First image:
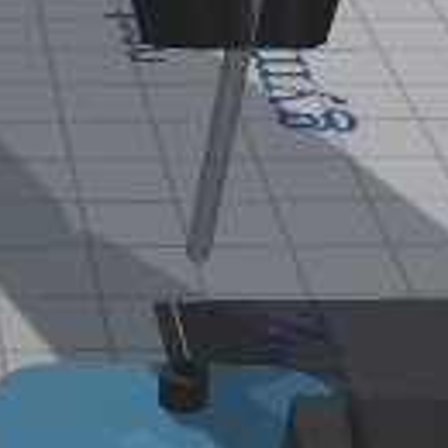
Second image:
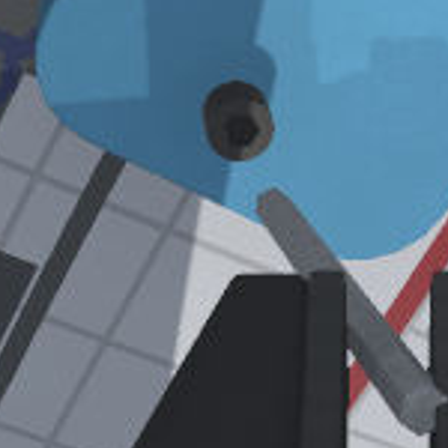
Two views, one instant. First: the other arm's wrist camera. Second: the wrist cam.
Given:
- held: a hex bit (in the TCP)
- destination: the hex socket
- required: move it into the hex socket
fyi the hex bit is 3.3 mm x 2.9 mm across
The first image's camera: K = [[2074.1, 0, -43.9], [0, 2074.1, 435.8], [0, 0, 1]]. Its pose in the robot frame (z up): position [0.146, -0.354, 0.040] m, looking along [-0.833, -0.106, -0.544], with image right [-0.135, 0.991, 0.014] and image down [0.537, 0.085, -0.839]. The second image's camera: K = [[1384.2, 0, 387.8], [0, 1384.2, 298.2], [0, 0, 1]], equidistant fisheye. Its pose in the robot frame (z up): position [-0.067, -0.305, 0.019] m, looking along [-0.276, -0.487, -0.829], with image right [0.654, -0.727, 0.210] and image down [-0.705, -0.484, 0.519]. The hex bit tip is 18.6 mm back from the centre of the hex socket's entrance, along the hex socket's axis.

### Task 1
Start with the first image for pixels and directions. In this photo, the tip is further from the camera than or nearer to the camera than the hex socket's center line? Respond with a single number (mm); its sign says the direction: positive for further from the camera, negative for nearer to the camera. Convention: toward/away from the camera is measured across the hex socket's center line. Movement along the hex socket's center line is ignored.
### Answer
-1.3
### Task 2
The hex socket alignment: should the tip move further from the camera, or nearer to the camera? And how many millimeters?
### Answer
Further, 1.3 mm
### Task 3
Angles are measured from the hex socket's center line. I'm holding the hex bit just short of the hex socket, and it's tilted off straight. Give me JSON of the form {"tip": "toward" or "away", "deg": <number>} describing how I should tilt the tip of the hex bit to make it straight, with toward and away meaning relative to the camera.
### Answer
{"tip": "toward", "deg": 11}
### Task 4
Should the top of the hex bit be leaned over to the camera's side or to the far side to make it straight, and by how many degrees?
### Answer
To the far side, 11 degrees.
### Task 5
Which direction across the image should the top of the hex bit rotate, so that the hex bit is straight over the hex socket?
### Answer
Left
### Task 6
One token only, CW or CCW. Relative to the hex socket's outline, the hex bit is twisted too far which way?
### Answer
CCW
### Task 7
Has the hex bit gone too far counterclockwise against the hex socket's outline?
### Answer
Yes
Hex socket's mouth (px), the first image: x=185, y=370
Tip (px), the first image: x=196, y=256
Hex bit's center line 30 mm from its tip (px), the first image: x=234, y=69
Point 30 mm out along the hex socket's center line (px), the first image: x=202, y=174
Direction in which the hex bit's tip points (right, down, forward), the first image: [-0.07, 0.71, 0.70]
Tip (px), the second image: x=271, y=204
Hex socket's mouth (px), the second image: x=240, y=130
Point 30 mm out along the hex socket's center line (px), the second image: x=283, y=280
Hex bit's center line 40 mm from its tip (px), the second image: x=393, y=369
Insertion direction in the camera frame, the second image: [-0.21, -0.52, 0.83]
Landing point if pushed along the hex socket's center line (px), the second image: x=246, y=120
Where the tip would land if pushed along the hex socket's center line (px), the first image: x=186, y=375
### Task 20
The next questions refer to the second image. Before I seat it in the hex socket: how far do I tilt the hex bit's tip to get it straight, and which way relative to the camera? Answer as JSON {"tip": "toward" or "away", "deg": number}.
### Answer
{"tip": "toward", "deg": 11}
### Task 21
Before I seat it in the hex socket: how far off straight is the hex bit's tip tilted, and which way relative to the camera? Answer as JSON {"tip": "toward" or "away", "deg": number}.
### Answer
{"tip": "away", "deg": 11}
